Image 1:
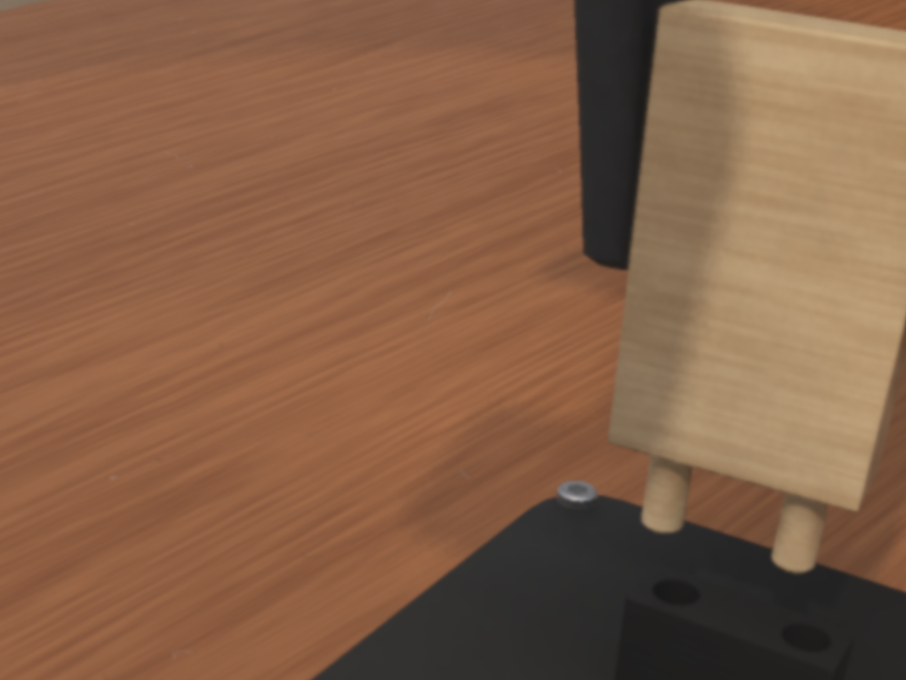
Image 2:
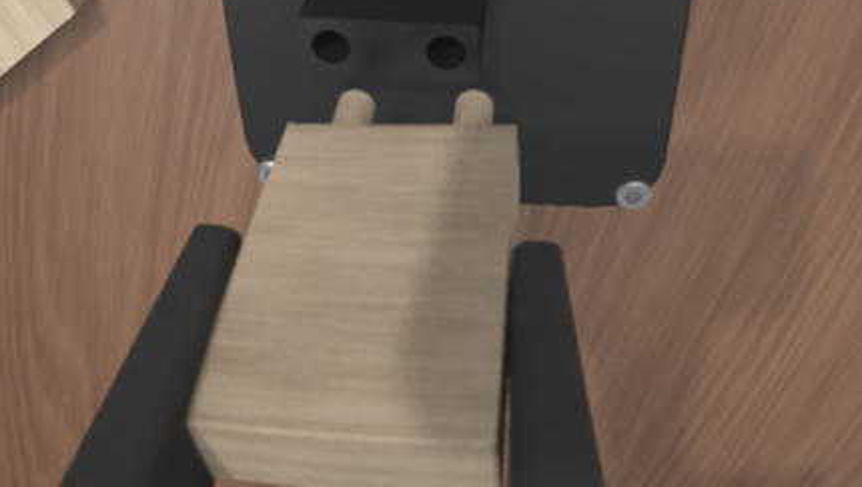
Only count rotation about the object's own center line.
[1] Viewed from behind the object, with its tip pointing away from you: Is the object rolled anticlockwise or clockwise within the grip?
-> Anticlockwise
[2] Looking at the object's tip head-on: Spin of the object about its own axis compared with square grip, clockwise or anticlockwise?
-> Clockwise
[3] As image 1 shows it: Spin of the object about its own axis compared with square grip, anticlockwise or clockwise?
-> Anticlockwise
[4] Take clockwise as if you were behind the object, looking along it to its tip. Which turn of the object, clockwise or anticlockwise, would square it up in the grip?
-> Clockwise
